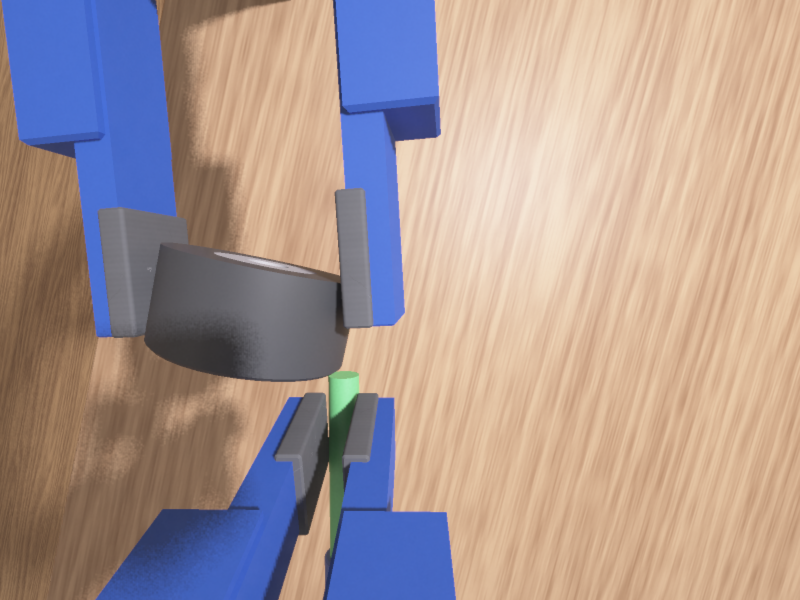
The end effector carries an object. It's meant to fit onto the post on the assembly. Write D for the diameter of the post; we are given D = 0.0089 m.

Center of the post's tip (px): (343, 374)
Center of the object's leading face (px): (250, 350)
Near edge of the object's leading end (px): (235, 380)
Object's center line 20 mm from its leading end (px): (266, 268)
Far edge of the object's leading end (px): (260, 331)
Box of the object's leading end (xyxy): [143, 326, 340, 383]
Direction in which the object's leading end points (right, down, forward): [-0.22, 0.97, 0.08]
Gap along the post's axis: 11.3 mm
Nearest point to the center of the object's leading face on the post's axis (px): (343, 336)
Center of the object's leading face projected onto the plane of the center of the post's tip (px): (251, 397)
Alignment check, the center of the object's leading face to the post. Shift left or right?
Right
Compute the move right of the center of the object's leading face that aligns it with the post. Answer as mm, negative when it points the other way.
+23.6
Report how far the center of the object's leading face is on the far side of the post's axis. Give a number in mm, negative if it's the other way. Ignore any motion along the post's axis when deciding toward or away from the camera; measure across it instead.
-15.6
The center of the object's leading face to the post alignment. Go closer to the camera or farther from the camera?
Farther
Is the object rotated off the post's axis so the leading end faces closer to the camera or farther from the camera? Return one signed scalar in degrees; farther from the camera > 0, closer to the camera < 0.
+3
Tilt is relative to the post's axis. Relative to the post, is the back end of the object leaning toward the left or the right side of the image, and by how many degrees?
Toward the right side, 12 degrees
